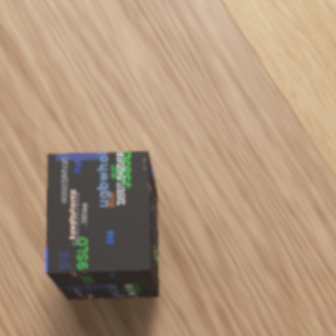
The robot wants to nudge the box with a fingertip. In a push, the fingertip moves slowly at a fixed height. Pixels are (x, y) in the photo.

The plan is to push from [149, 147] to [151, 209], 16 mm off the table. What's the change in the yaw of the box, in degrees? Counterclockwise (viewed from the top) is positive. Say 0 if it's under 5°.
-11
